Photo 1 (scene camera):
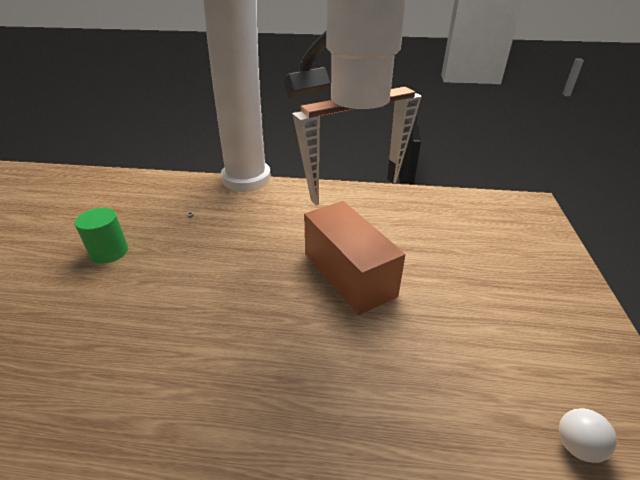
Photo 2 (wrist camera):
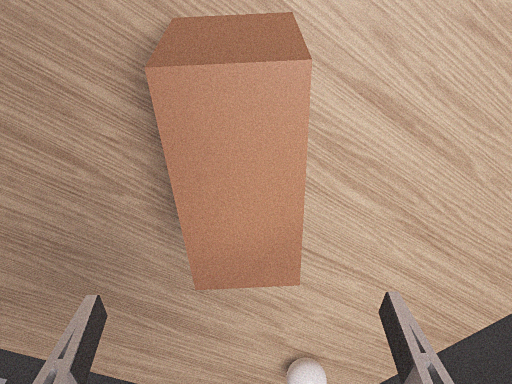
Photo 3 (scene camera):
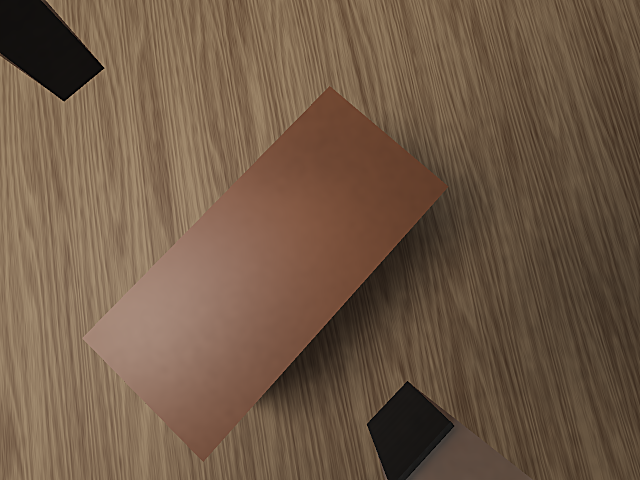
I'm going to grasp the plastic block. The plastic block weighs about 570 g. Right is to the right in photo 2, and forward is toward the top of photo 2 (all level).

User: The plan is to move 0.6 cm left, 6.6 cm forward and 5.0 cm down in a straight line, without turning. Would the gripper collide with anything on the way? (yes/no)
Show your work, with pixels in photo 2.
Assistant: Path of the gripper's tip: (244, 303) to (224, 75)
Height above the table: 13.2 cm to 8.2 cm
Nothing is in the way.
Answer: no
